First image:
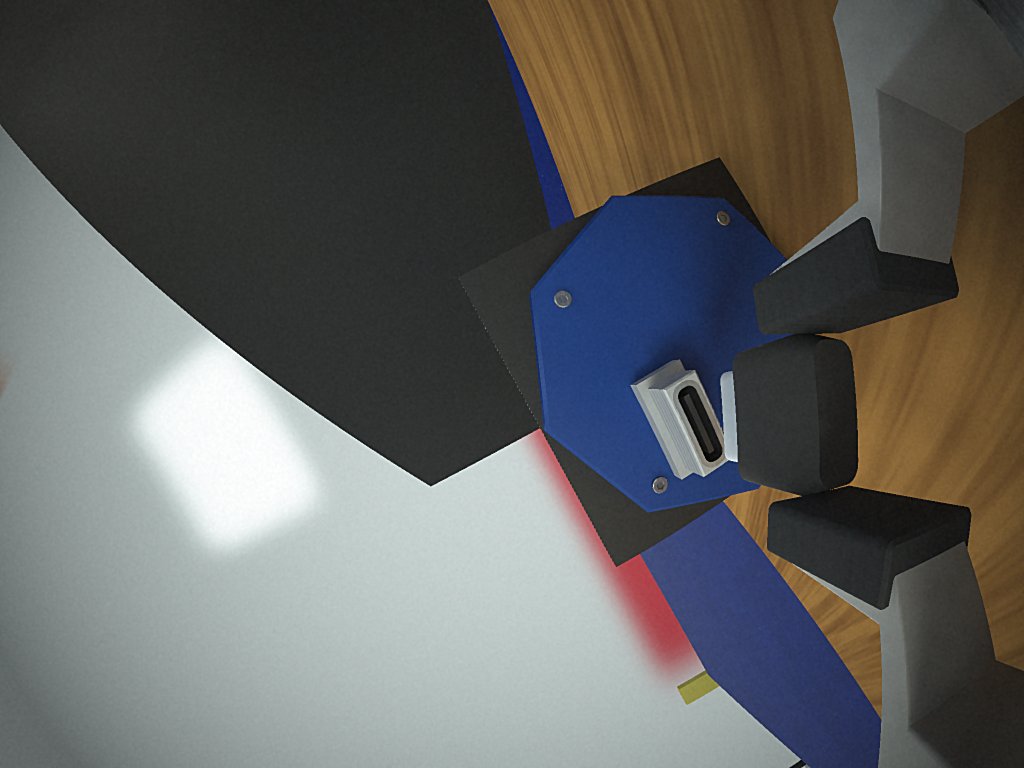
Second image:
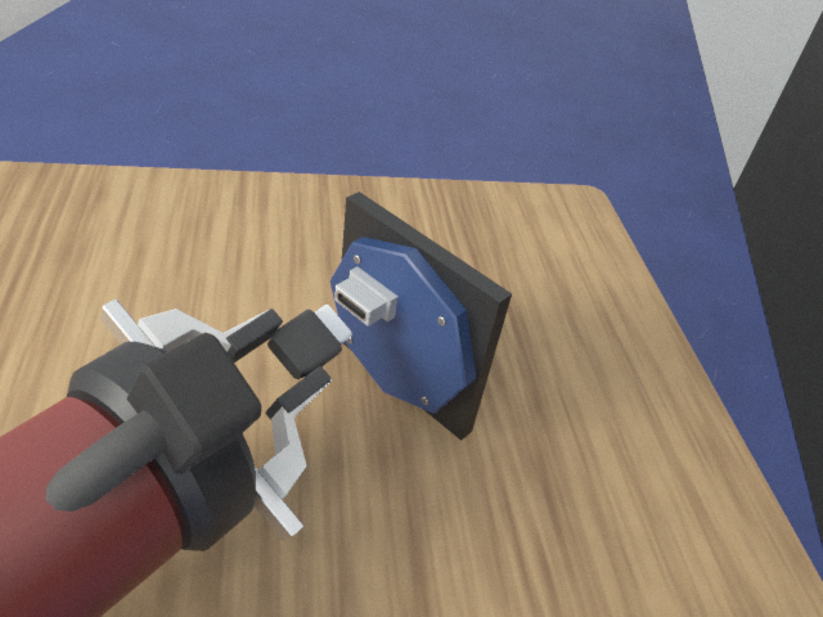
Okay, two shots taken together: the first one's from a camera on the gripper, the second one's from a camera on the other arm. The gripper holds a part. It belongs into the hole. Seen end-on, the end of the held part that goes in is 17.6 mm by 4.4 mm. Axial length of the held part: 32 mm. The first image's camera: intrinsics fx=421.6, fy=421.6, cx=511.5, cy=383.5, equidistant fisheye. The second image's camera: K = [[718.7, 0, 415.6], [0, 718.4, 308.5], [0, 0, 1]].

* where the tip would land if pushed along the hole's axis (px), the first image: [715, 413]
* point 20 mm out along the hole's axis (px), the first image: [751, 435]
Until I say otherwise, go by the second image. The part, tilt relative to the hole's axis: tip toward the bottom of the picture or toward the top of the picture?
up
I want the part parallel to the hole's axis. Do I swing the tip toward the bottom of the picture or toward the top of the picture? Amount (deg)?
4° down
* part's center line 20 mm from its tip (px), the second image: [305, 343]
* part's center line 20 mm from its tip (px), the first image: [788, 414]
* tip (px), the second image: [338, 320]
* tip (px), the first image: [732, 416]
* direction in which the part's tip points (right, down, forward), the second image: [0.61, -0.47, 0.64]
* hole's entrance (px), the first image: [701, 424]
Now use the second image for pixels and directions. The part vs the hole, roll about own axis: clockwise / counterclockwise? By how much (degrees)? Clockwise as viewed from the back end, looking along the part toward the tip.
26° clockwise
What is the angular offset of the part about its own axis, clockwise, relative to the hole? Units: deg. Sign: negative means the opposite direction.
+26
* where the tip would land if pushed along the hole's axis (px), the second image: [351, 313]
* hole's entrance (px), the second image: [351, 306]
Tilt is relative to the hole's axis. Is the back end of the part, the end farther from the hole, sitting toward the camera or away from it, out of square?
Toward the camera
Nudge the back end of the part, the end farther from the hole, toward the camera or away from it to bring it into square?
Away from it
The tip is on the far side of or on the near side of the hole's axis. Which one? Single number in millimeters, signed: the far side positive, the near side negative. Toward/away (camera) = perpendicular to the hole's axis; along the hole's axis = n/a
+3
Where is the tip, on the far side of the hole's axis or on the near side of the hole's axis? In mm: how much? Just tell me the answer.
3 mm to the far side
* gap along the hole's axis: 7 mm
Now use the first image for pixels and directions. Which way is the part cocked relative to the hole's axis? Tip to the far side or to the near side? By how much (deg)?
4° to the far side
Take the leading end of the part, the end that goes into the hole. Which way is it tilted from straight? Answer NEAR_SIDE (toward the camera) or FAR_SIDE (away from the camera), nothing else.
FAR_SIDE
